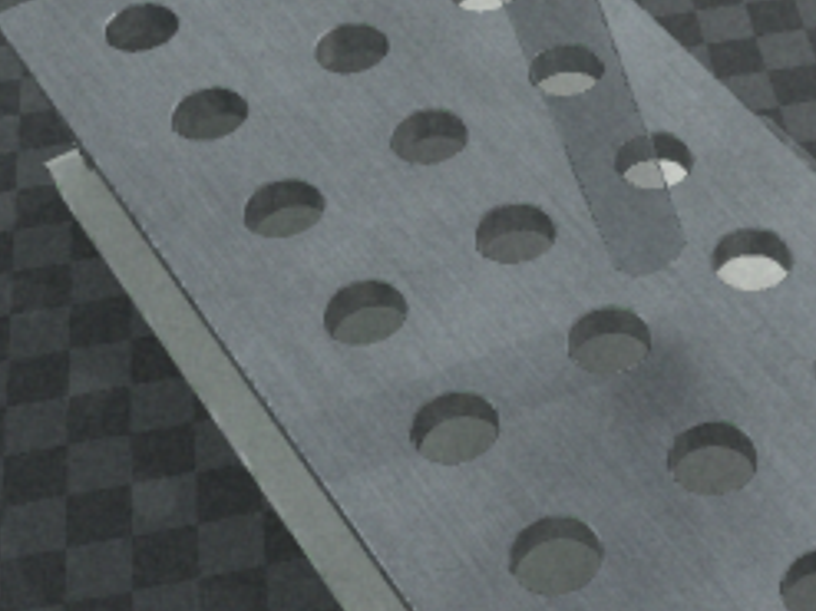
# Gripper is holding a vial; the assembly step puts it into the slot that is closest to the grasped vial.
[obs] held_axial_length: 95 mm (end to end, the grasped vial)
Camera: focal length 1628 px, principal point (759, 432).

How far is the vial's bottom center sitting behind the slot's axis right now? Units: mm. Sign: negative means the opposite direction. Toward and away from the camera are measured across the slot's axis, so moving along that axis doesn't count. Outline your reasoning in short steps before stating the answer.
Bottom at (649, 251), slot at (608, 338)
Gap along the axis ≈ 15.1 mm
Pushed straight in, it lands at (654, 309)
Its miss has a component of 24.6 px away from the viewer
Scale that way ≈ 4.54 px/mm
Offset = 24.6 / 4.54 = 5.4 mm
=> 5.4

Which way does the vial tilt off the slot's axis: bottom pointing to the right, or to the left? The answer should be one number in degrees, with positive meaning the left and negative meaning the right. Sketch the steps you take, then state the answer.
Bottom at (649, 251)
30 mm back along its center line: (590, 102)
If it were straight, that would be at (638, 118)
The difference has a component of 45.7 px to the left
At about 6.63 px/mm, that's 45.7 / 6.63 = 6.9 mm
Its back end leans asin(6.9 / 30) = 13° that way, so its bottom points to the right
=> -13

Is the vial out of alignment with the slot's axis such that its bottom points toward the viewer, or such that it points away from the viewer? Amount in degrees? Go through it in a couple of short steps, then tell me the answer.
If it were straight, the vial would be seen about 42° from end-on
It's seen about 54° from end-on
Its back end leans 54 - 42 = 12° away from the viewer, so its bottom points toward the viewer
=> 12 degrees toward

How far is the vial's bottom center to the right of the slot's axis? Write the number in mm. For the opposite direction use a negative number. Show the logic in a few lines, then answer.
Bottom at (649, 251), slot at (608, 338)
Gap along the axis ≈ 15.1 mm
Pushed straight in, it lands at (654, 309)
Its miss has a component of 48.0 px to the right
Scale that way ≈ 5.85 px/mm
Offset = 48.0 / 5.85 = 8.2 mm
=> 8.2
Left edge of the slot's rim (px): (567, 342)
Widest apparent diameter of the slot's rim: 83 px
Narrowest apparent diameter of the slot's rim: 65 px
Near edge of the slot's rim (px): (612, 371)
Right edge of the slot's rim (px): (650, 334)
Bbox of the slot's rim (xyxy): [567, 306, 650, 371]
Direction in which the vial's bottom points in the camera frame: [0.25, 0.68, 0.69]
